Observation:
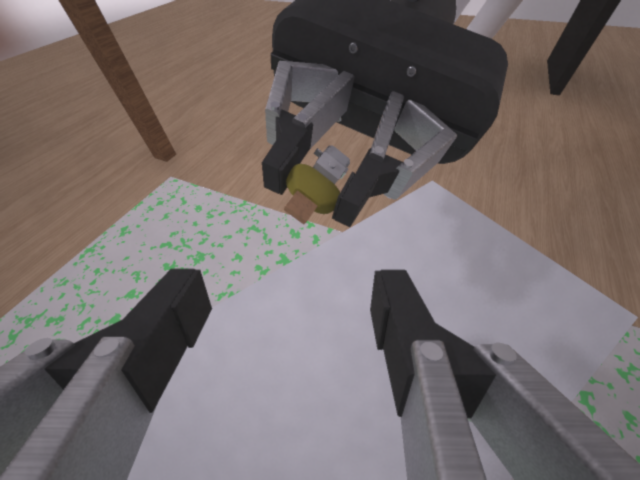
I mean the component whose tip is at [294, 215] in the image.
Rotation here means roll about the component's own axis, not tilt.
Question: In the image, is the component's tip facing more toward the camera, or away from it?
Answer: toward
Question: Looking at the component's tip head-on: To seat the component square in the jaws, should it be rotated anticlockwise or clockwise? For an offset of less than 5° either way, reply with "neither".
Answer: anticlockwise
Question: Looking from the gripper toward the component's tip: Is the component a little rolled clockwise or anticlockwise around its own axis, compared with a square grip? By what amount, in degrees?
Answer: 17° anticlockwise
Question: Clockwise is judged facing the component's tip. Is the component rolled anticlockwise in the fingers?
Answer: no
